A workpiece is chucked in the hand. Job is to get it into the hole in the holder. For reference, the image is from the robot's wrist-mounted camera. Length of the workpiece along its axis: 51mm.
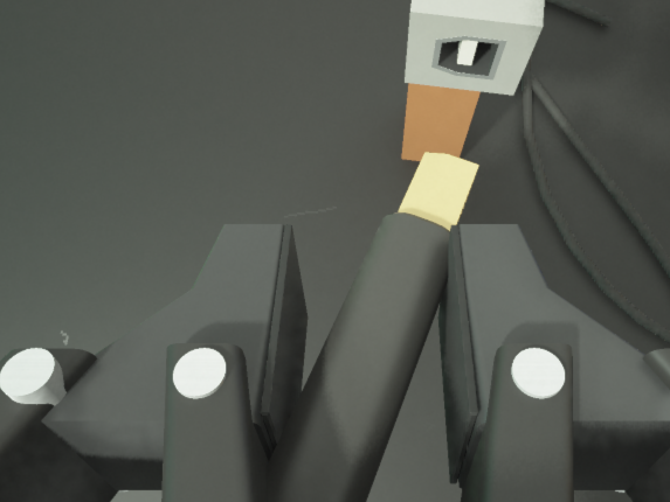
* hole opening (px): (466, 57)
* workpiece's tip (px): (447, 172)
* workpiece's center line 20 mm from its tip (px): (396, 295)
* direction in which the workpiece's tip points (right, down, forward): [0.36, -0.77, 0.53]
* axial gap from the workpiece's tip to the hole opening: 19 mm
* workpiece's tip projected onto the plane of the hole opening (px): (460, 54)
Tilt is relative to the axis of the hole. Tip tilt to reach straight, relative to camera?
17° toward the camera.
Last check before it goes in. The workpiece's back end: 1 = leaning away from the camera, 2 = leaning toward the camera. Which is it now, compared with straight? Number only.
2
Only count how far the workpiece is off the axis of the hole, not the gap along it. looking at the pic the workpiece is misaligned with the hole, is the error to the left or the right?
to the left
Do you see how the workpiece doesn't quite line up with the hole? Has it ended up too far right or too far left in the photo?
It's ended up too far left.
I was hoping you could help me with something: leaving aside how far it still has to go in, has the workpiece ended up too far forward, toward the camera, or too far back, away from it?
forward
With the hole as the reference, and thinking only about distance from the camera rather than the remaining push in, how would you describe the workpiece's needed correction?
Further from the camera
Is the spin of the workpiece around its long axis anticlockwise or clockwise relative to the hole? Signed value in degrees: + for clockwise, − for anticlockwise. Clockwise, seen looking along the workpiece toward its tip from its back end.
0
